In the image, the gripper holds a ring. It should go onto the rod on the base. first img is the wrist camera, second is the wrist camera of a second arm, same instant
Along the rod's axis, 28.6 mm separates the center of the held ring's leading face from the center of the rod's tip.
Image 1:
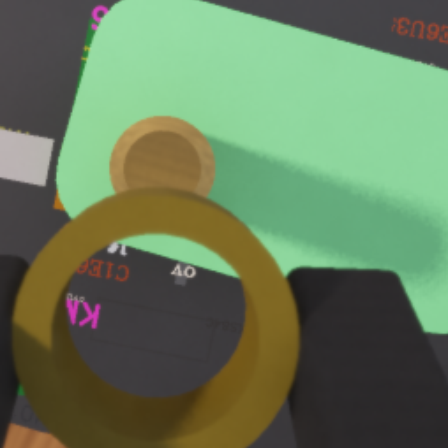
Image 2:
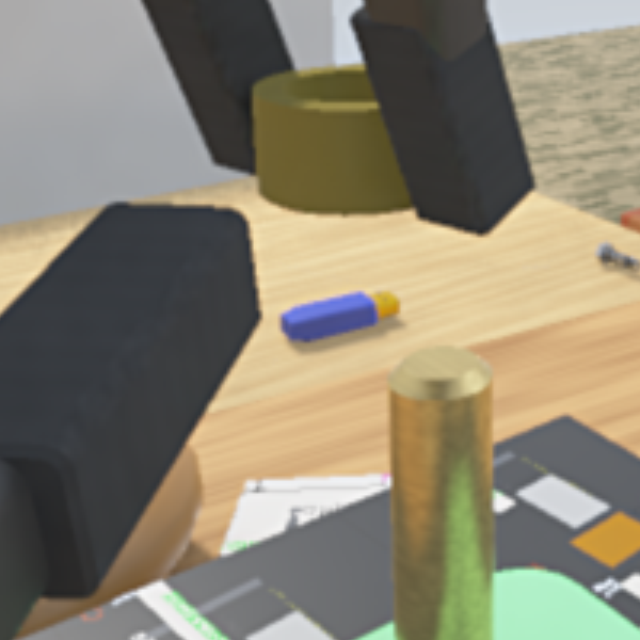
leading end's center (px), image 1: [155, 309]
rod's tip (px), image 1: [162, 169]
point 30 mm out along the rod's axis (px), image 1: [162, 180]
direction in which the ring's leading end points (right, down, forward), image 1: [0.03, -0.04, 1.00]
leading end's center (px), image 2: [363, 184]
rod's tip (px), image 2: [440, 362]
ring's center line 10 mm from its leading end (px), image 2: [360, 104]
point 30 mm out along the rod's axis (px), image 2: [436, 150]
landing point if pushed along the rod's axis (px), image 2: [369, 398]
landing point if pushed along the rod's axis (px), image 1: [157, 266]
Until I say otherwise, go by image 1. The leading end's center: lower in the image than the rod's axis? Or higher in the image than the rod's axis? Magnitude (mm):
lower, 13 mm
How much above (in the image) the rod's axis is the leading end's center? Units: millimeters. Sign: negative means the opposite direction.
-13
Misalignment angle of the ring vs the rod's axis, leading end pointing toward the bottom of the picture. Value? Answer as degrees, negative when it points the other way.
0.0
